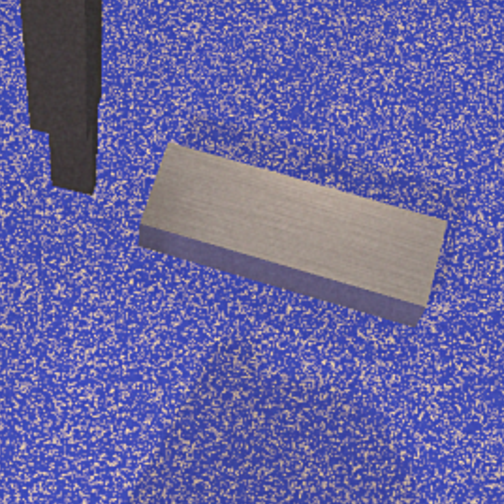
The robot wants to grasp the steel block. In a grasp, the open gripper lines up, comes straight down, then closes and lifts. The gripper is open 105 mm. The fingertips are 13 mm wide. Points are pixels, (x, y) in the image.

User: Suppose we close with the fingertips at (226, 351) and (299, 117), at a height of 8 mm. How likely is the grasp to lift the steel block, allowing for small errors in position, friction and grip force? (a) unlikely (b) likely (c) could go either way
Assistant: b
